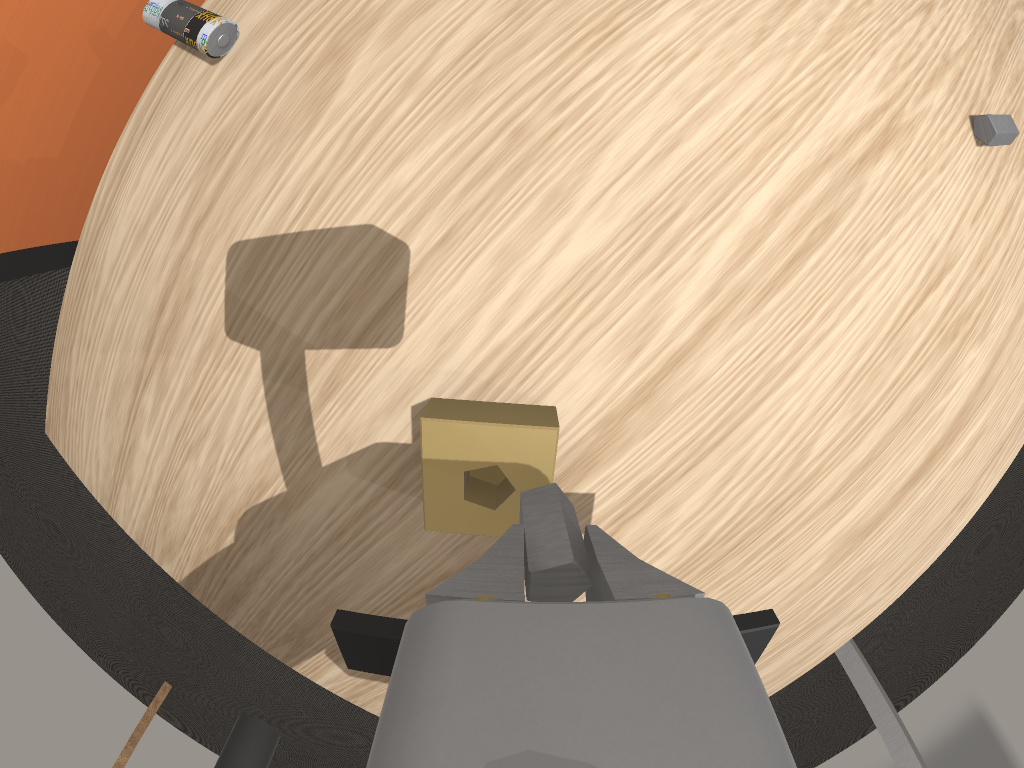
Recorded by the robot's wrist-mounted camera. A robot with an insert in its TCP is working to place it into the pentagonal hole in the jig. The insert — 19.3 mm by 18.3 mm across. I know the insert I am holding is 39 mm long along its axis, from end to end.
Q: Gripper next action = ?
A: Tilt the insert's tail end 4° left, pivoting on its tip. Roll it 2° clockwise, as seen from its tail end. Move the insert 20.4 mm left and 3.1 mm to the far side. Then push it straight in.

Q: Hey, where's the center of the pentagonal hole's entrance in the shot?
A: (487, 487)

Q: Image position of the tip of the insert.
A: (544, 505)

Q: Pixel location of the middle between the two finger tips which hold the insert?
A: (553, 538)

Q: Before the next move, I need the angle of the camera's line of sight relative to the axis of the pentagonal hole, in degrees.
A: 33°

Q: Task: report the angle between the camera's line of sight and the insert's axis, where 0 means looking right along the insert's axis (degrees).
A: 36°

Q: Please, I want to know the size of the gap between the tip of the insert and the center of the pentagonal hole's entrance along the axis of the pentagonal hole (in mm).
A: 14.3 mm

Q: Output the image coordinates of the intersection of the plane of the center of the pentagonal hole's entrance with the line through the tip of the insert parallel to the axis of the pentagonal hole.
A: (542, 483)

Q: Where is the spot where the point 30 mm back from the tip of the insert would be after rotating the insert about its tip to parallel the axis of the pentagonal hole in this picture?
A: (547, 565)
